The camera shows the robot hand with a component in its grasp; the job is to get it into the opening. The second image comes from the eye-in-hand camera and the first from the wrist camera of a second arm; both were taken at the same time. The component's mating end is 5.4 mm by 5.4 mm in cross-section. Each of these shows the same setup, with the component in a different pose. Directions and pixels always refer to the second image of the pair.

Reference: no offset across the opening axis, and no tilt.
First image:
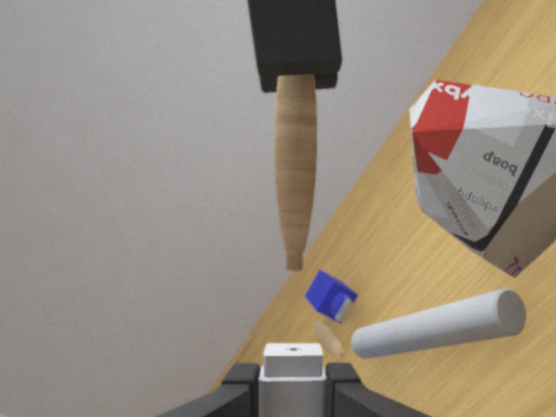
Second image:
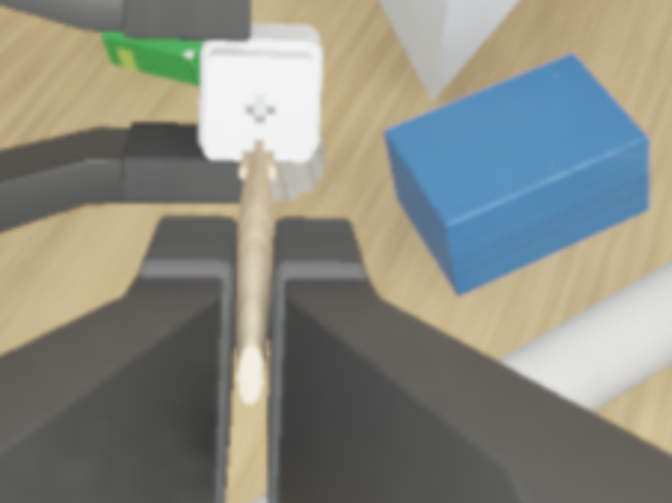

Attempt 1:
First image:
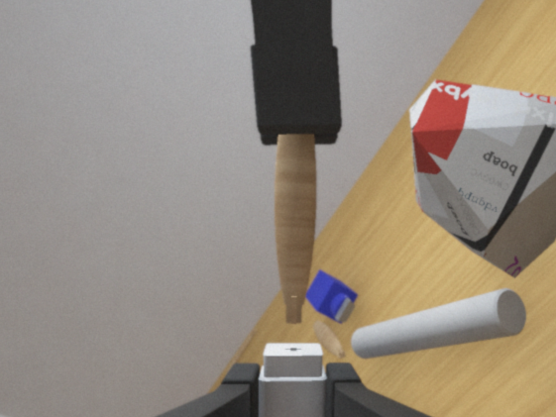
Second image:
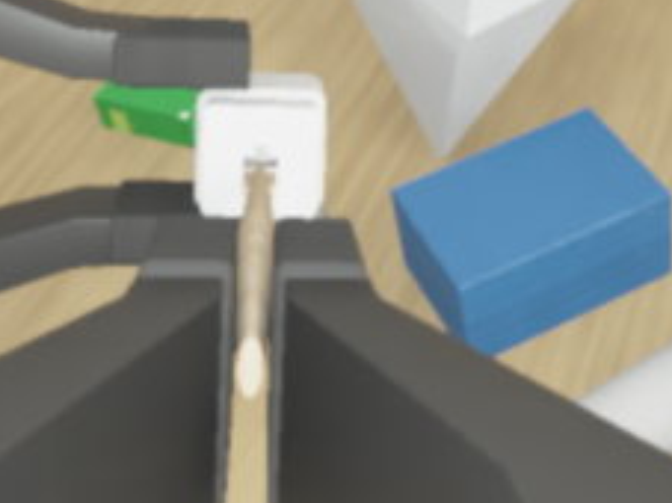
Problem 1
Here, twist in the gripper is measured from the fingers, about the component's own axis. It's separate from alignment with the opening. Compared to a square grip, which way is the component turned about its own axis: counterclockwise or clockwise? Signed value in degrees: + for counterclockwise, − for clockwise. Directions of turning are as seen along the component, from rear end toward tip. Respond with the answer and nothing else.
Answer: 0
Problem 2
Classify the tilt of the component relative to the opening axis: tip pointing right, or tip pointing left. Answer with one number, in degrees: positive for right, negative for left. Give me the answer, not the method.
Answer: 0
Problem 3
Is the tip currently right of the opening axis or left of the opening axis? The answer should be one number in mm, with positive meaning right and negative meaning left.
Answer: 0
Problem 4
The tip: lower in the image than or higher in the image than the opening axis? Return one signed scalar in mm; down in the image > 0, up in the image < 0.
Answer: 0
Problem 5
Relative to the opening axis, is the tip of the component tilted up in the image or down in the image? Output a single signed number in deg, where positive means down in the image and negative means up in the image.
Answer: 0
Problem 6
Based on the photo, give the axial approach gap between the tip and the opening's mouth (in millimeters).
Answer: 9

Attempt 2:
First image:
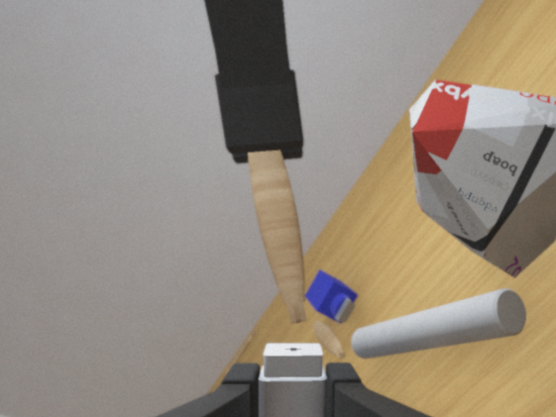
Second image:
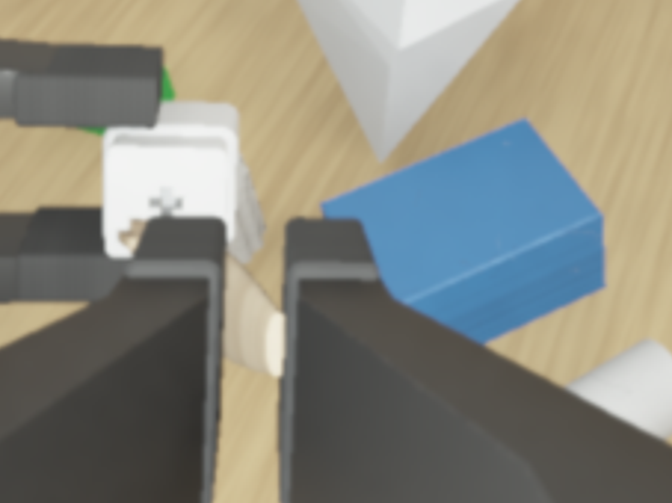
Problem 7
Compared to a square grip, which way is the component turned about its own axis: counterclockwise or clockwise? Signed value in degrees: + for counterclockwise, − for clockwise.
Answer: 1
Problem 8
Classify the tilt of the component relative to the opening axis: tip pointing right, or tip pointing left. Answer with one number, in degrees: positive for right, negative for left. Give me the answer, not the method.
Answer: -13
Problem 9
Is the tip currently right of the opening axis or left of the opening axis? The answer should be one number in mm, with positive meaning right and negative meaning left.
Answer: -4
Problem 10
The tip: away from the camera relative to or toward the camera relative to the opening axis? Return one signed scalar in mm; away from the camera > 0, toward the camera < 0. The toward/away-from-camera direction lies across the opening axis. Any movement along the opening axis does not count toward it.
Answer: 3
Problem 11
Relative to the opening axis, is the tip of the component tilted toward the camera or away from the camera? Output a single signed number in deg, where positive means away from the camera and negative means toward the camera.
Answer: 16
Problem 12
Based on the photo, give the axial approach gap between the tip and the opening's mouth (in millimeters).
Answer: 10

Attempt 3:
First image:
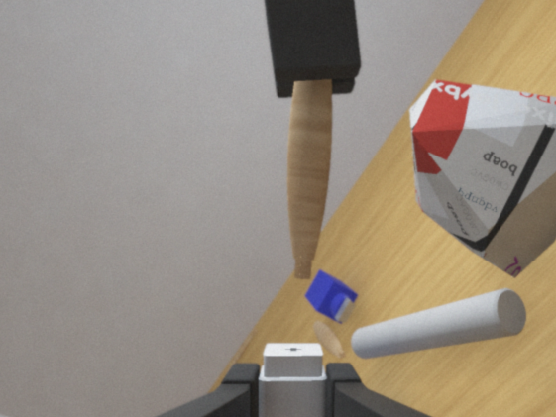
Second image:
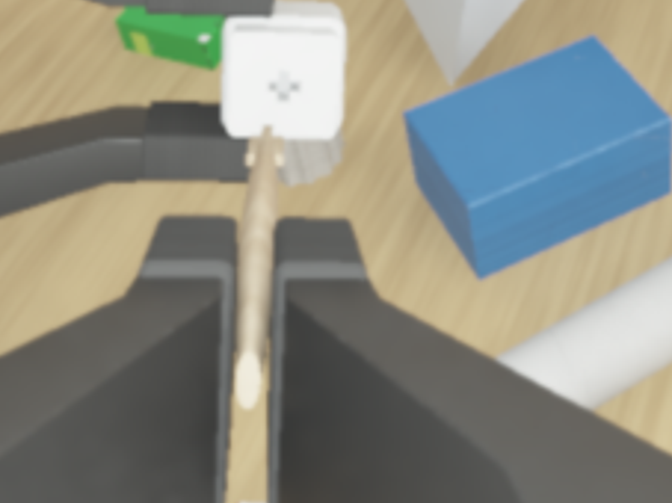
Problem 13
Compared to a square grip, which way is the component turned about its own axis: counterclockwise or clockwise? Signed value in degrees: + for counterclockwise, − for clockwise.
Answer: 0
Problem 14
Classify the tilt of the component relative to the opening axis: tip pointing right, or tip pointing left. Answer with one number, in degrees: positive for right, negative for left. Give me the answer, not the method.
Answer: 1
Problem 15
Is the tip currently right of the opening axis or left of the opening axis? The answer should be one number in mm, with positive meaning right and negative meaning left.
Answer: -3
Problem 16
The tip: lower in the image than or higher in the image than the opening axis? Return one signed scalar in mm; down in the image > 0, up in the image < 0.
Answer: 3
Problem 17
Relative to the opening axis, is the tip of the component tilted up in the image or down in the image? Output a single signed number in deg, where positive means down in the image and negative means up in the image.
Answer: -2
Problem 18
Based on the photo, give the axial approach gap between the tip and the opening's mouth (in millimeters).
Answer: 25

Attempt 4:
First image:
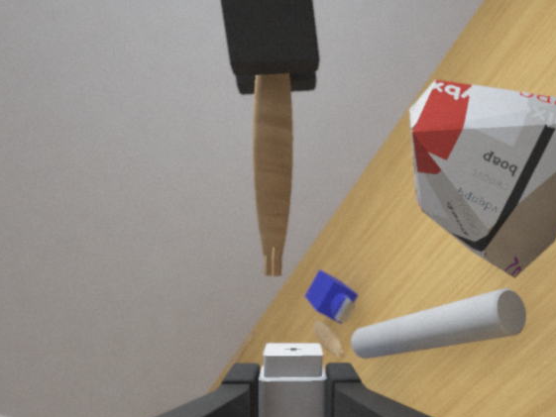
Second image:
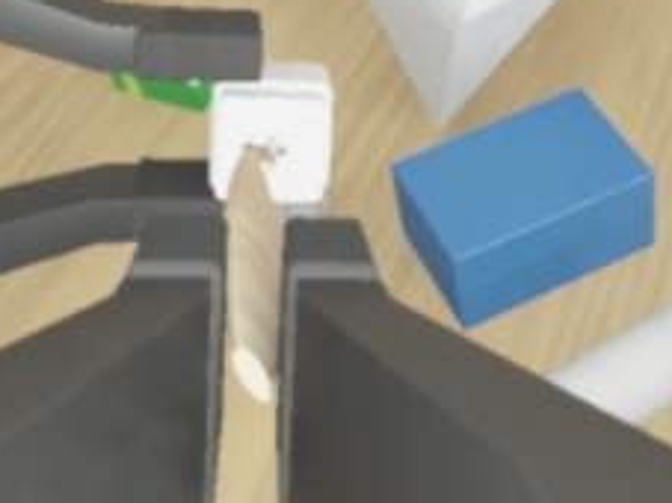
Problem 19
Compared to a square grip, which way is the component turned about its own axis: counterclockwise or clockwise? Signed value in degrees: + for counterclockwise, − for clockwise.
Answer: 29
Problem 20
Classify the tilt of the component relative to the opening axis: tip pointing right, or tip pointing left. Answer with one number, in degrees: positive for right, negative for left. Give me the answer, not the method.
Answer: 0
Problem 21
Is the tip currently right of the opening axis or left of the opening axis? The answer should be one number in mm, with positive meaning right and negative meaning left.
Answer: -3
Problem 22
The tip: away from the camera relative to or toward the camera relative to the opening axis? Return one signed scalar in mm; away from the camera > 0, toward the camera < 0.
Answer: -7
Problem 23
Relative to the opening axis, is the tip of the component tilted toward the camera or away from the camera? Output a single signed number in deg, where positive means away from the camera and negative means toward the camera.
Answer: 0
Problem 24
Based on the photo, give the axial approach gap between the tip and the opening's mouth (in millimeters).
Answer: 25
